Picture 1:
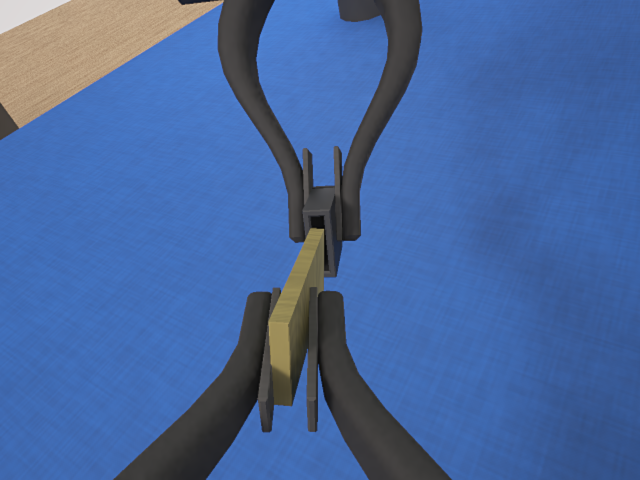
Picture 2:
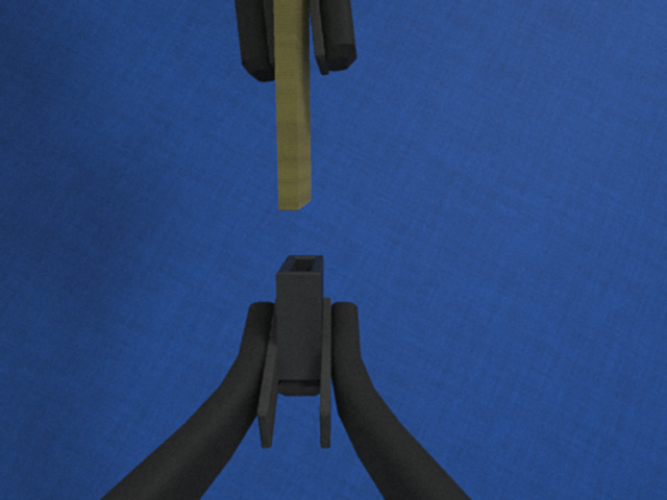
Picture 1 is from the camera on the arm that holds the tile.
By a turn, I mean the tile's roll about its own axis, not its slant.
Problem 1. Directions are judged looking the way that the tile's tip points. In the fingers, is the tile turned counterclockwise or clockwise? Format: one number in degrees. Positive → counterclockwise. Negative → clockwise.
0
